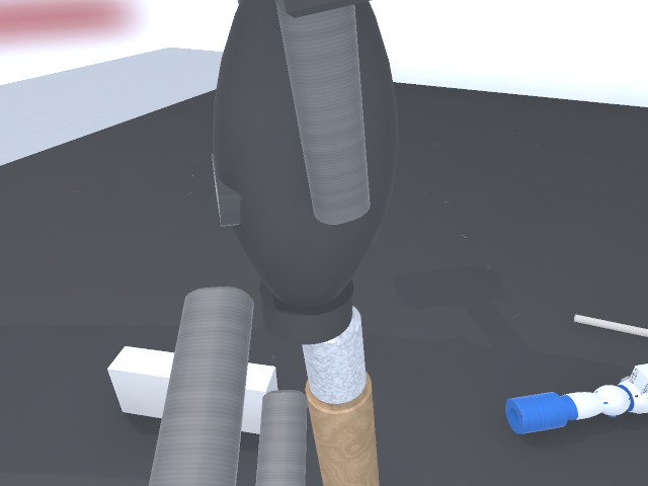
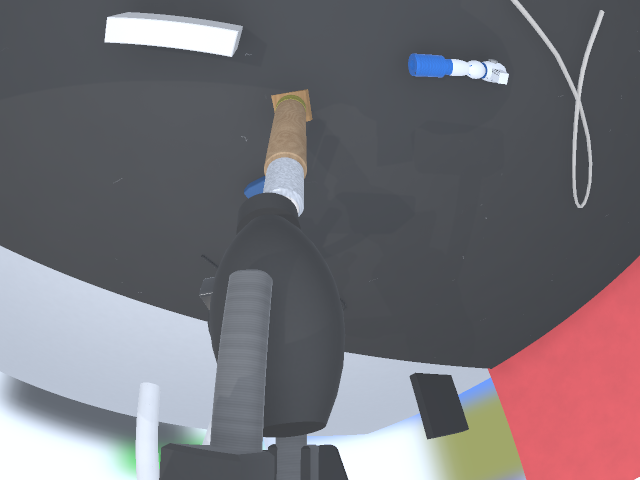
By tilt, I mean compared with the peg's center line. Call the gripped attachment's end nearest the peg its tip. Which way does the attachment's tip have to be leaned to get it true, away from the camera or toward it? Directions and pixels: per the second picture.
Toward
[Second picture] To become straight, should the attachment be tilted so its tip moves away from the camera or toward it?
It should be tilted so its tip moves toward the camera.
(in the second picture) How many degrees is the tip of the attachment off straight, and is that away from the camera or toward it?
2°, away from the camera
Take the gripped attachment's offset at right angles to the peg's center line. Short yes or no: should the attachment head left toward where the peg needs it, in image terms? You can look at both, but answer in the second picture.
No
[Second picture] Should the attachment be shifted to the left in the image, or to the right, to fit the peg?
It should be shifted to the right.
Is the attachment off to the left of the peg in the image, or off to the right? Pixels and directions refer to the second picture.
It's off to the left.
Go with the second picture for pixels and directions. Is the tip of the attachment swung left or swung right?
It's swung left.
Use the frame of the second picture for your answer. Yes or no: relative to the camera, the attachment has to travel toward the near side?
Yes
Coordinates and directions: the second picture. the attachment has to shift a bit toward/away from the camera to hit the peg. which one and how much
toward, 2.3 mm
